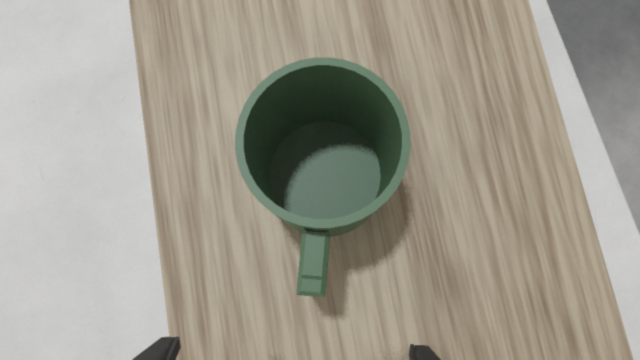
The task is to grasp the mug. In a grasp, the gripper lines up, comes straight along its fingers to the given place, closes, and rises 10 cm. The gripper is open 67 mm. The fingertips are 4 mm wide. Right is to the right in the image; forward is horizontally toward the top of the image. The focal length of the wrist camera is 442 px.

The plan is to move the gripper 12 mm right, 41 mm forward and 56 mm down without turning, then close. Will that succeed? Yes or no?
Yes

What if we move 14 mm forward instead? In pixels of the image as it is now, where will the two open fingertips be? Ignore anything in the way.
(182, 291) and (407, 297)

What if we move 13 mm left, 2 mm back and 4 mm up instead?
(130, 349) and (365, 357)

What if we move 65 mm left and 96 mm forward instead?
(2, 40) and (200, 43)

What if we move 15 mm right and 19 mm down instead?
(243, 330) and (444, 337)
